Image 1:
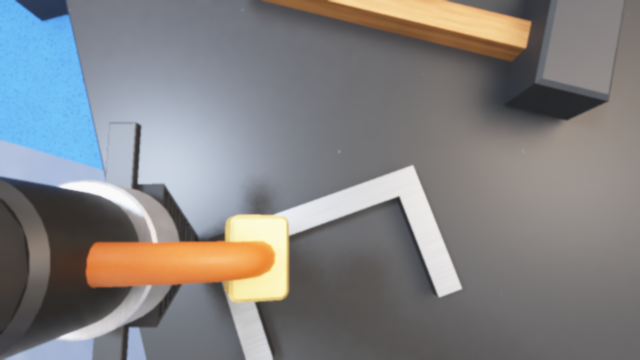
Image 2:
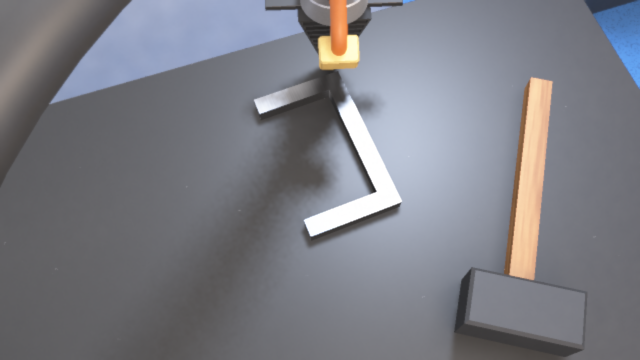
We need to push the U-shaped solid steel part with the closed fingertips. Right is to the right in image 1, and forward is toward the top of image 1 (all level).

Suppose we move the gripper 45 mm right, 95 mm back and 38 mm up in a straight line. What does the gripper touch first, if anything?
Nothing
